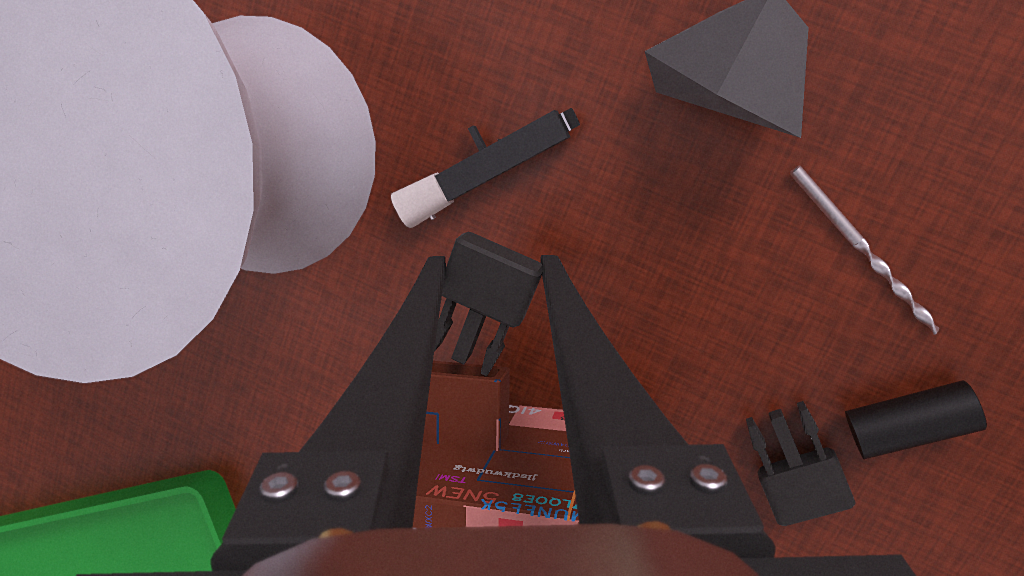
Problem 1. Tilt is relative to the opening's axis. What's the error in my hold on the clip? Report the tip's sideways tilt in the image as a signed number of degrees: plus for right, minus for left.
-18°
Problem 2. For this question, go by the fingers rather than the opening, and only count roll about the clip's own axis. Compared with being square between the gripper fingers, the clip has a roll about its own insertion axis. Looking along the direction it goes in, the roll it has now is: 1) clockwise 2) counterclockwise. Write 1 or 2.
1
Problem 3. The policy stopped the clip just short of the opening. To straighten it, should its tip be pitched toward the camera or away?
Its tip should be pitched toward the camera.
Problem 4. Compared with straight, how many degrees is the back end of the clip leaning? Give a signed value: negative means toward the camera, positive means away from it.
-12°
